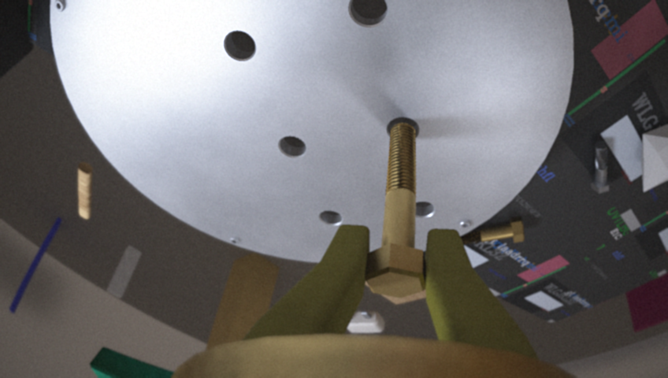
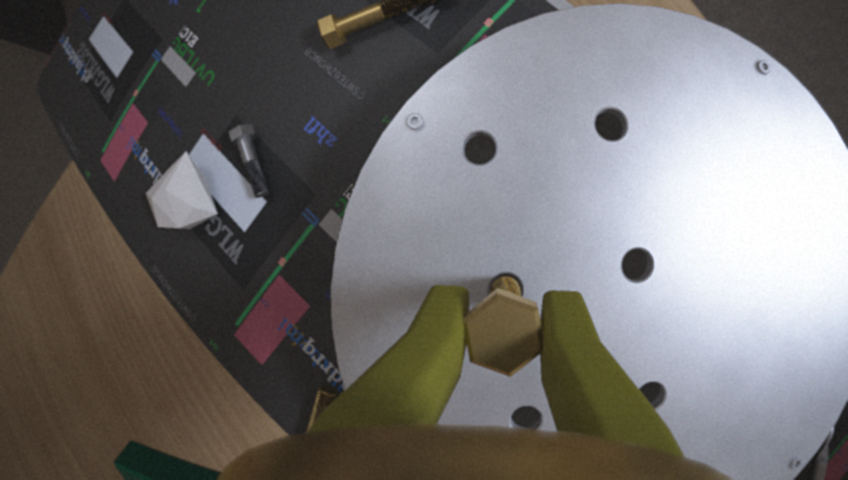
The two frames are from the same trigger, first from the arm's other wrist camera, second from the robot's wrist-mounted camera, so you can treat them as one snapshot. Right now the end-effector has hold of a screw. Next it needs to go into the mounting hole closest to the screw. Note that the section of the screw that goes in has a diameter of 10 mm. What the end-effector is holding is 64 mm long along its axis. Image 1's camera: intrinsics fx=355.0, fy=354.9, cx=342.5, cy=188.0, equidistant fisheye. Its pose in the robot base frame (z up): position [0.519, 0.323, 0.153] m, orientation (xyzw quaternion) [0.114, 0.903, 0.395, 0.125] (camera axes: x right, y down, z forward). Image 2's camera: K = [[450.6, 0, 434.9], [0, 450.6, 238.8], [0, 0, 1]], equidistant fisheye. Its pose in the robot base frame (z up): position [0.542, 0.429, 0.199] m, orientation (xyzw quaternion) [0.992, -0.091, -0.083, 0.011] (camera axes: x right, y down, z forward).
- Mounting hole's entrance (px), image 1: [402, 130]
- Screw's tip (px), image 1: [402, 132]
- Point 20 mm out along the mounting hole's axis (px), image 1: [402, 166]
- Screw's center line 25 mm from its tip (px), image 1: [401, 180]
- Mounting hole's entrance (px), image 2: [505, 289]
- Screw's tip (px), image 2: [505, 290]
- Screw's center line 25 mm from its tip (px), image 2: [505, 303]
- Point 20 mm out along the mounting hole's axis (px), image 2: [504, 299]
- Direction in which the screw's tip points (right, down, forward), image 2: [0.16, -0.04, 0.99]
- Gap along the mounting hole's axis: 1.5 mm
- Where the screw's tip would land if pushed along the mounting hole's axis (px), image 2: [505, 289]
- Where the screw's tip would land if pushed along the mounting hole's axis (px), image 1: [402, 130]

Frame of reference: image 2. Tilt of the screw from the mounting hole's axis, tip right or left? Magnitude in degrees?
0°

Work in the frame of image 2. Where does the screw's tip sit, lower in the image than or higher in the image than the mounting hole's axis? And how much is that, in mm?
0.0 mm

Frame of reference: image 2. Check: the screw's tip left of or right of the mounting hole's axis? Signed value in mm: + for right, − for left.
0.0
